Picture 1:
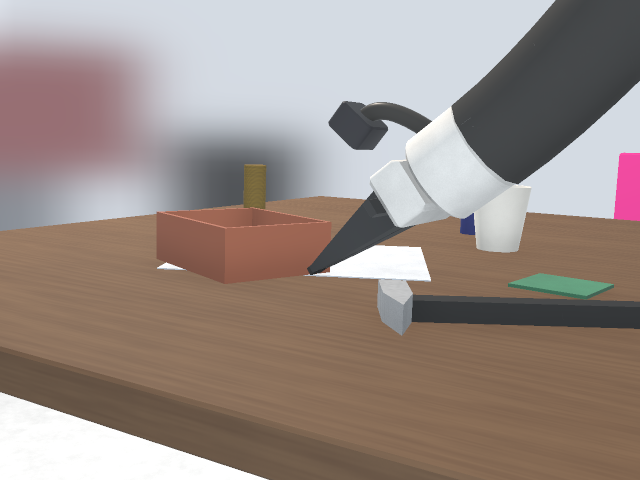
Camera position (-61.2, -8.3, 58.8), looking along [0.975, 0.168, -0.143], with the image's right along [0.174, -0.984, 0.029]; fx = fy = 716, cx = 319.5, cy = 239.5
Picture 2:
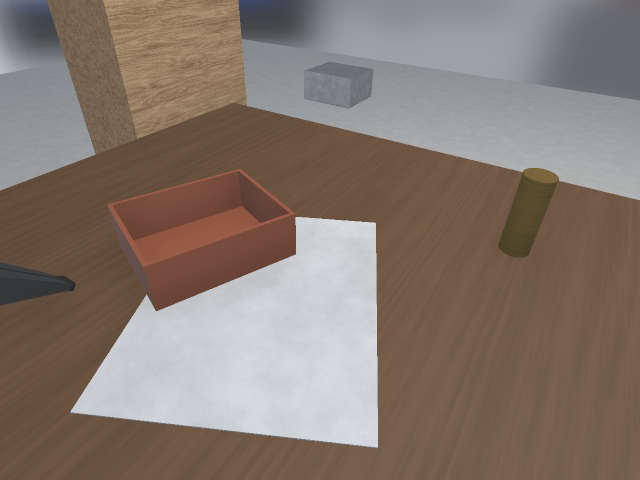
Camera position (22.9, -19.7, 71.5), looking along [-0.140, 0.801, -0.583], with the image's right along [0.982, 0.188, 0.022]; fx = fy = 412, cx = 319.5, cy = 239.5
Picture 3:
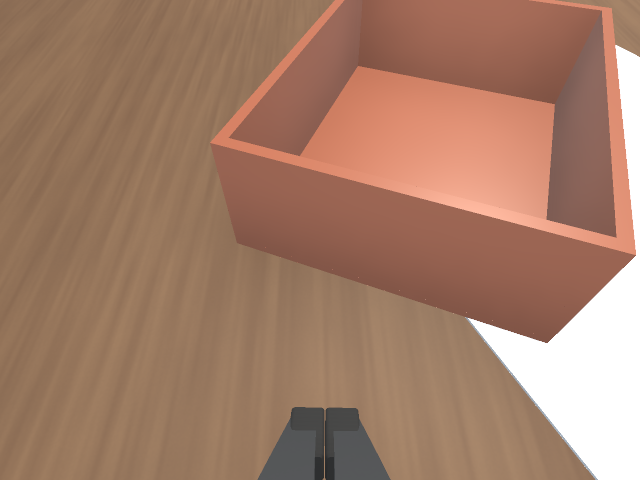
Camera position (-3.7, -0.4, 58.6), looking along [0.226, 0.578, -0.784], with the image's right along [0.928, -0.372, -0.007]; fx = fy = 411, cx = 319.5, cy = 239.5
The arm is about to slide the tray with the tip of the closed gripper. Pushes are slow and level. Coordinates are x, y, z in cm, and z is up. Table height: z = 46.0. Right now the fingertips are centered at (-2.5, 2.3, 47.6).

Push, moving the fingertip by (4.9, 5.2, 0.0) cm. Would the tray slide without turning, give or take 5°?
Yes
